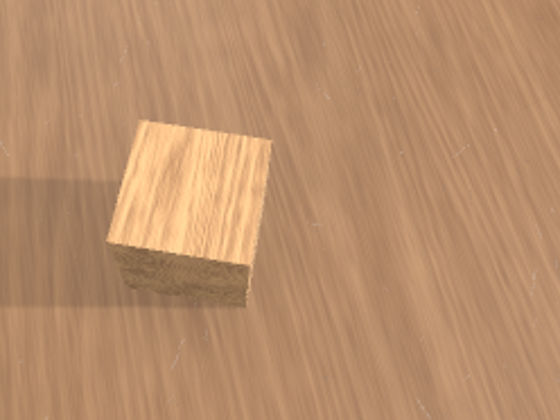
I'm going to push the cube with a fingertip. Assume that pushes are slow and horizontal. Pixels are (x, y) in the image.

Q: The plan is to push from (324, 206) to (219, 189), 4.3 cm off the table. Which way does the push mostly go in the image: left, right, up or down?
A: left

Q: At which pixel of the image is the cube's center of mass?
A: (195, 218)

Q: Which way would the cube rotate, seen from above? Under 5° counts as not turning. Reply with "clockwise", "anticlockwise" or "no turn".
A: anticlockwise
